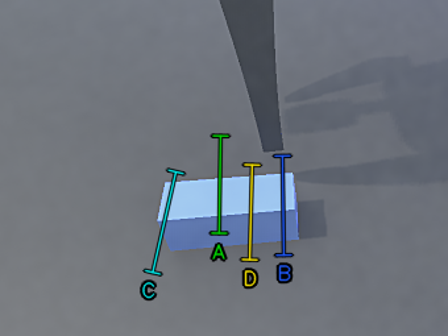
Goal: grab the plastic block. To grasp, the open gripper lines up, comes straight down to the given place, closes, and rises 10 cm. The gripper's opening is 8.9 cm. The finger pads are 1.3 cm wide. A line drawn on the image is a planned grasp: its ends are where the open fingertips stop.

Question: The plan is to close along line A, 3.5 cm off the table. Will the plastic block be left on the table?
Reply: Yes.
